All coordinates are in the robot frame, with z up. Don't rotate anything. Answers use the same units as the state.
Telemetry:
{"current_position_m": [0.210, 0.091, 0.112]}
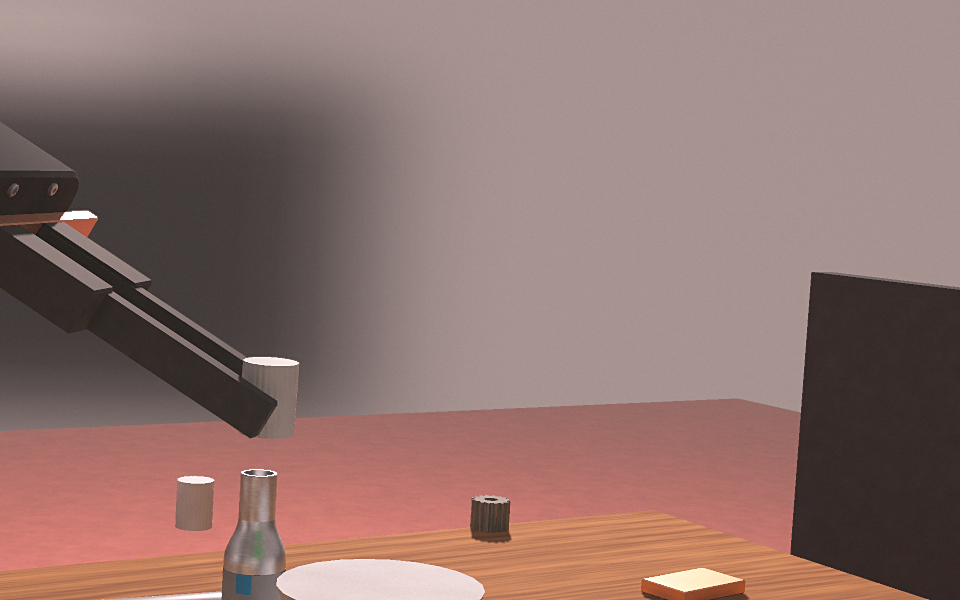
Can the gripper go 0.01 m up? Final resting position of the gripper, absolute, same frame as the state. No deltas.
[0.210, 0.091, 0.122]
